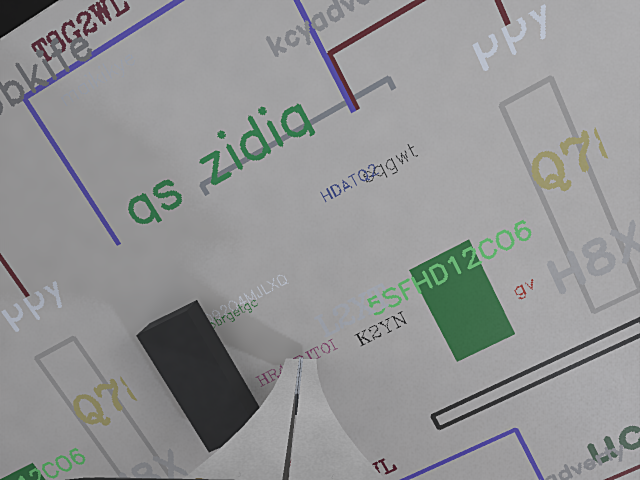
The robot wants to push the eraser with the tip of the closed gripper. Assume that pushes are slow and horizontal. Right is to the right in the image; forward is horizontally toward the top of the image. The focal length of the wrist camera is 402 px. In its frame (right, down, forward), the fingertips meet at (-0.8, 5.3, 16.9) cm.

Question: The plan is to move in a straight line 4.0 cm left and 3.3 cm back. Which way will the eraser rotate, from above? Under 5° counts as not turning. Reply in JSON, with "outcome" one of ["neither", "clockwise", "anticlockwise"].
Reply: {"outcome": "clockwise"}

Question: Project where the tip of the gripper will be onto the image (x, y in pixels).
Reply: (210, 435)
